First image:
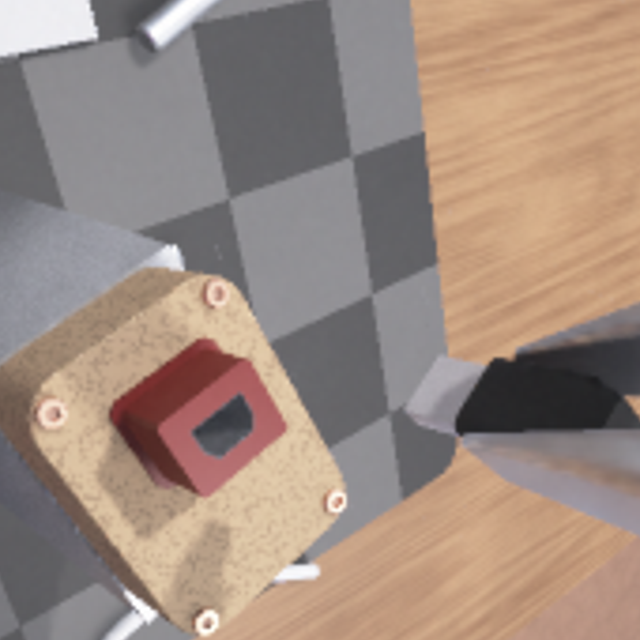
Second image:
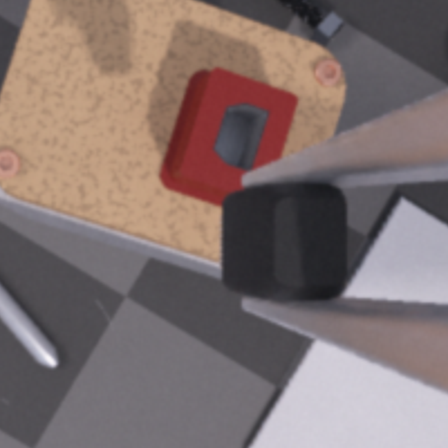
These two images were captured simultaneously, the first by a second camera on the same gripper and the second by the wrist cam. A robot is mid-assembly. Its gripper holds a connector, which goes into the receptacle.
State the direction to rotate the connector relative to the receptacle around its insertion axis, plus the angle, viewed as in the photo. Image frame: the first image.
clockwise, 18°
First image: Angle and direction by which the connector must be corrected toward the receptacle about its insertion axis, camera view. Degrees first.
18° clockwise
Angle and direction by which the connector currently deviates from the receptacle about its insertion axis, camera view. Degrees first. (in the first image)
18° counterclockwise
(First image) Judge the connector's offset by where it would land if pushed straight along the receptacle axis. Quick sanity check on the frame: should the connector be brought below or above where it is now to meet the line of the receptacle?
Below
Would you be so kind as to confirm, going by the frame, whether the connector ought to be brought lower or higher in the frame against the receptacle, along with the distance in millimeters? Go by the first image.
Lower, 17.6 mm
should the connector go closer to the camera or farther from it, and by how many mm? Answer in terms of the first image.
closer to the camera, 14.4 mm
